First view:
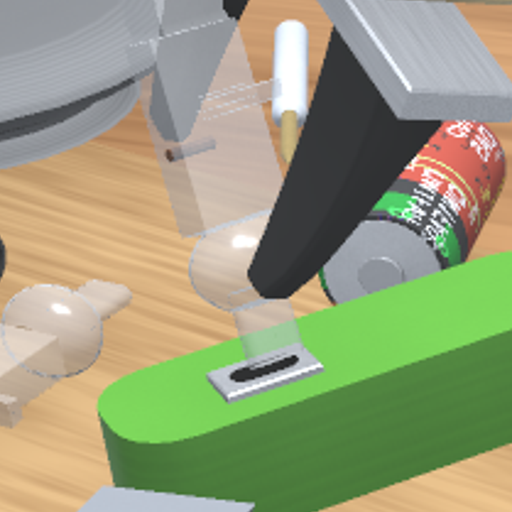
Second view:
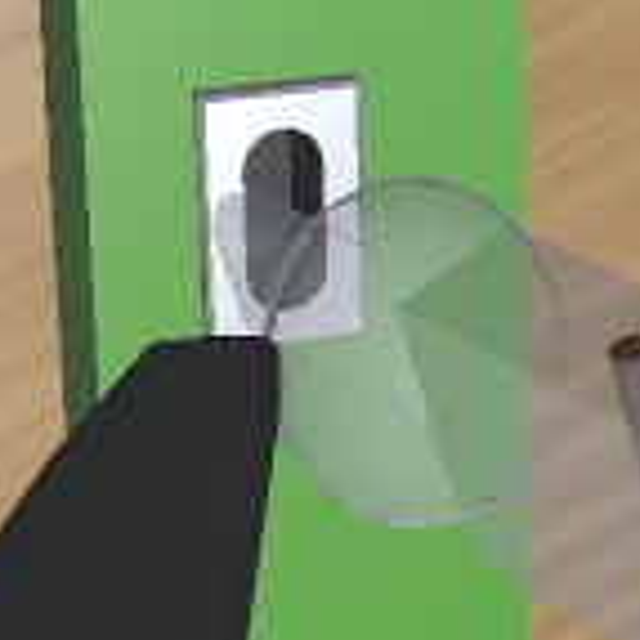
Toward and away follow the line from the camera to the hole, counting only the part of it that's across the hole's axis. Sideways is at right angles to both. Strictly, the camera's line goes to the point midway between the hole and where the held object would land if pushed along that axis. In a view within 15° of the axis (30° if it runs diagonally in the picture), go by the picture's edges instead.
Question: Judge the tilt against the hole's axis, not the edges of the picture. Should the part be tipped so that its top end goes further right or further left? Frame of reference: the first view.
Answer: right

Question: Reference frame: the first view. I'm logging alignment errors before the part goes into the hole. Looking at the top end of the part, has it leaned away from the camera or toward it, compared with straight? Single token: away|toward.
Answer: away

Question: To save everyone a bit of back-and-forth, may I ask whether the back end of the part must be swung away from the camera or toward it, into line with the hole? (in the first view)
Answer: Toward

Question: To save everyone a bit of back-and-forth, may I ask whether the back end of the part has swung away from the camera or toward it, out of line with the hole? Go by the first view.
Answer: Away

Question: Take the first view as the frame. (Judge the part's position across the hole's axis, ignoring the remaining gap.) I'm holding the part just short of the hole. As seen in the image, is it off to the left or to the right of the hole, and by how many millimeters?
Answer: To the right, 2.4 mm

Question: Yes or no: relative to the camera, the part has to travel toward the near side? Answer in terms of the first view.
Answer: No

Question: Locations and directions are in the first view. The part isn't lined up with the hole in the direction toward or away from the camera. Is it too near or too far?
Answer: Too near
